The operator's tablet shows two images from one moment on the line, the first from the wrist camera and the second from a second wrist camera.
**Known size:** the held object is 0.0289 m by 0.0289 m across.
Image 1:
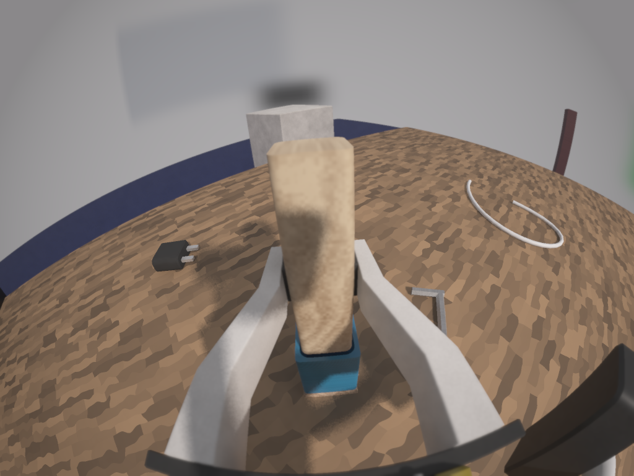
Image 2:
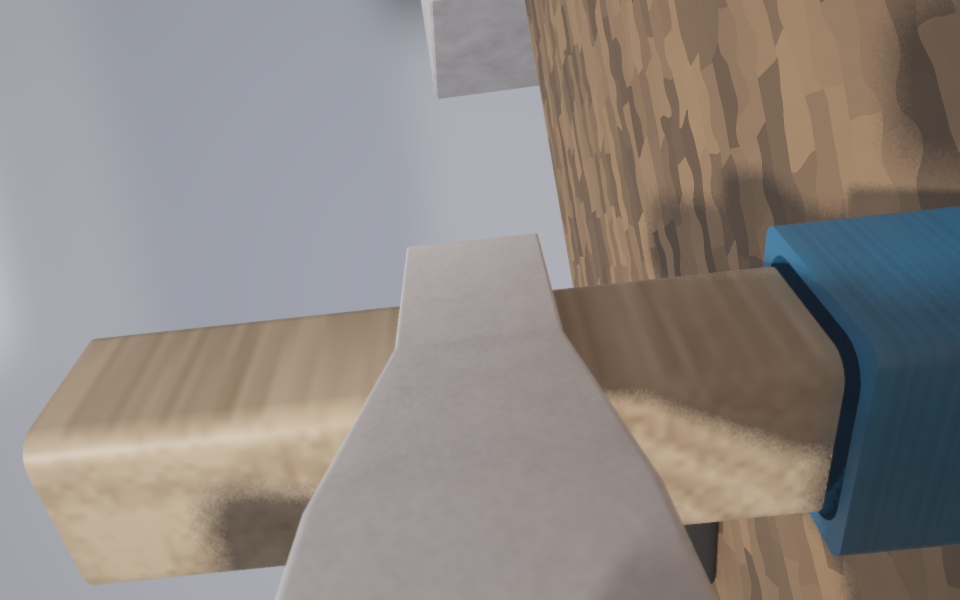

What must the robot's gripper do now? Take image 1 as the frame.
It's lined up and straight, so slide it straight in.

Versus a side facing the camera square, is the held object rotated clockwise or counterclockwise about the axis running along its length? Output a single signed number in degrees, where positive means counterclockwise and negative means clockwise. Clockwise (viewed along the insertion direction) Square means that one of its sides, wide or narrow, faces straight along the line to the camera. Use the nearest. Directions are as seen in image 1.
0

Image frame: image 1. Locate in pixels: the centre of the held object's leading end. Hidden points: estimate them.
(325, 333)

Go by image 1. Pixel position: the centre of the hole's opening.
(325, 334)

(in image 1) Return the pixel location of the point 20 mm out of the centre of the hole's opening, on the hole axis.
(324, 313)

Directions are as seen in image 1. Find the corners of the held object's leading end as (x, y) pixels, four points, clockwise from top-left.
(301, 317), (346, 313), (352, 350), (301, 354)

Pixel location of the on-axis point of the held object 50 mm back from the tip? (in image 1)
(319, 268)

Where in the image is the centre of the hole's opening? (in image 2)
(800, 383)

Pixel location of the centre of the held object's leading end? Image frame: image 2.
(791, 384)

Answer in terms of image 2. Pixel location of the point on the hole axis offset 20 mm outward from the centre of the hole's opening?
(668, 397)

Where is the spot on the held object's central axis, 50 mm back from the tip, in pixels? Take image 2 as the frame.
(464, 419)

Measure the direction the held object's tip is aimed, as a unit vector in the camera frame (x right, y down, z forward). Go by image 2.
[0.99, -0.11, -0.01]

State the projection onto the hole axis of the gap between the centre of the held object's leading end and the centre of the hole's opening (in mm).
1.2 mm

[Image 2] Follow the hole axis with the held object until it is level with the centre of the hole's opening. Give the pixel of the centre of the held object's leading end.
(800, 384)

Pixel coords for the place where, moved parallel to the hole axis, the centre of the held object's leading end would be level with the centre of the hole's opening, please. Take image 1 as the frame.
(325, 334)

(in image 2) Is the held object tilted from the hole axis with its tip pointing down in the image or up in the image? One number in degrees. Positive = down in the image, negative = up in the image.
0
